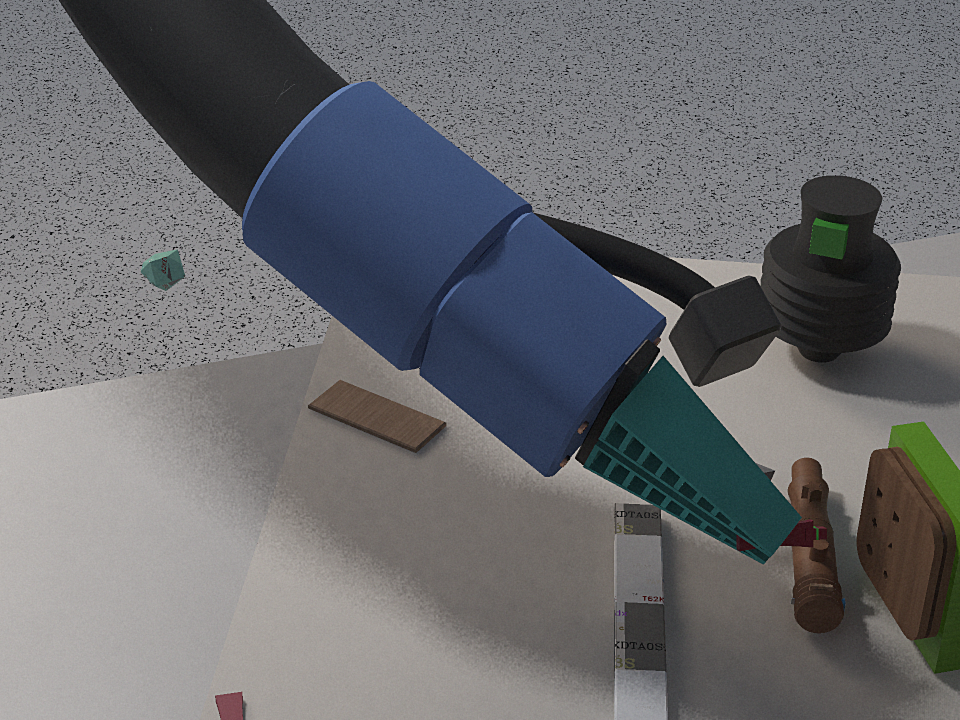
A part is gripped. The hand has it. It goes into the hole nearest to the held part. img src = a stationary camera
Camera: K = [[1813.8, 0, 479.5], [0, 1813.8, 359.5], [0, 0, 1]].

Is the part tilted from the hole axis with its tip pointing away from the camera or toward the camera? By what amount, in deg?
Toward, 2°

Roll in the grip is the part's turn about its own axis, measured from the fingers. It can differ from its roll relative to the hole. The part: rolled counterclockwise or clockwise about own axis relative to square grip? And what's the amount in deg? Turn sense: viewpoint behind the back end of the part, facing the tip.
Unclear from this view: probably between 65° clockwise and 24° clockwise. I'd look again from closer, or from another side.

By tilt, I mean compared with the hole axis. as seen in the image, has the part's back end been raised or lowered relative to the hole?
it's been raised.

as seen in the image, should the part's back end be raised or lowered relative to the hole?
it should be lowered.

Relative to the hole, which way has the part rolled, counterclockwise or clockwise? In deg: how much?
Unclear from this view: probably between 6° clockwise and 35° counterclockwise. A closer look or another angle would help.
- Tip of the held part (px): x=825, y=532
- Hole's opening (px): x=895, y=519
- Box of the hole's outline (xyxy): [892, 510, 899, 528]
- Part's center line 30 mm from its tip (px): x=741, y=537
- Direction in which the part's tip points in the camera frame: [0.99, -0.03, 0.16]
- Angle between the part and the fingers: 44°
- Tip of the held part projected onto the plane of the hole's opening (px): x=897, y=521
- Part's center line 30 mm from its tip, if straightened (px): x=743, y=545
